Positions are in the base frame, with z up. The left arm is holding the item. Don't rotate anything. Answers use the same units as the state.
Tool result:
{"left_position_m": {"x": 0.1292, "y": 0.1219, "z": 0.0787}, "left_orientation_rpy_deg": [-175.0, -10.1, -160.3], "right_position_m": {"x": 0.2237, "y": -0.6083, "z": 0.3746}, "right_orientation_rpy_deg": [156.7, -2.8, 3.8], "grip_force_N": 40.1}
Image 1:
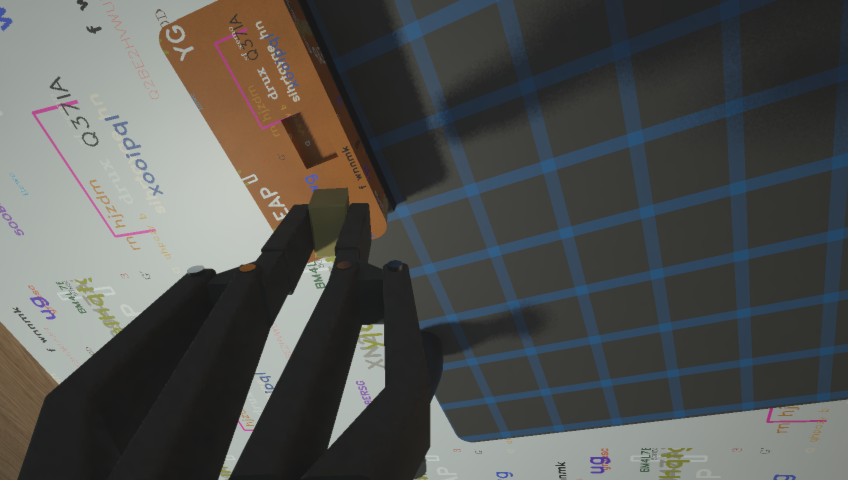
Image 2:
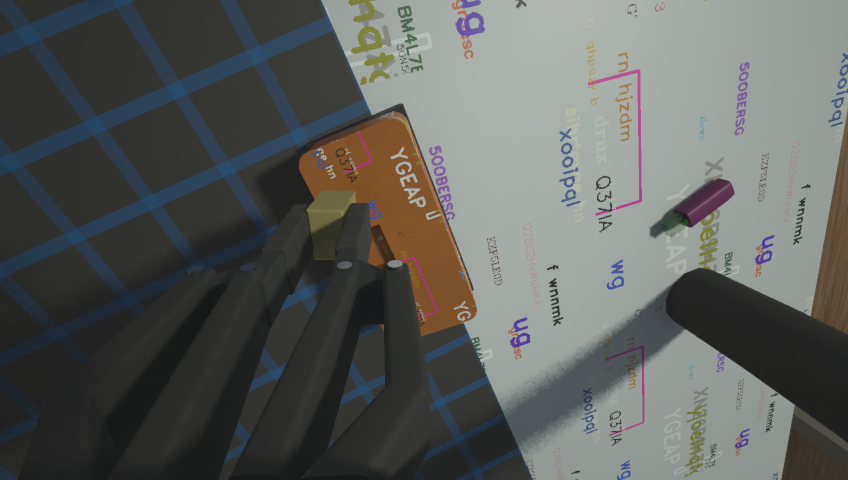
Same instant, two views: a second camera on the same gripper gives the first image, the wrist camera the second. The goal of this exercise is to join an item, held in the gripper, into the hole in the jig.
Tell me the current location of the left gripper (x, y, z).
{"x": 0.1292, "y": 0.1219, "z": 0.0787}

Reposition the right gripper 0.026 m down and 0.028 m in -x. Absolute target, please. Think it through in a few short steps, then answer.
Now at {"x": 0.2237, "y": -0.6083, "z": 0.3746}
Move by {"x": -0.0280, "y": 0.0000, "z": -0.0260}
x: 0.2237 - 0.0280 = 0.1957
y: -0.6083 + 0.0000 = -0.6083
z: 0.3746 - 0.0260 = 0.3486
=> {"x": 0.1957, "y": -0.6083, "z": 0.3486}
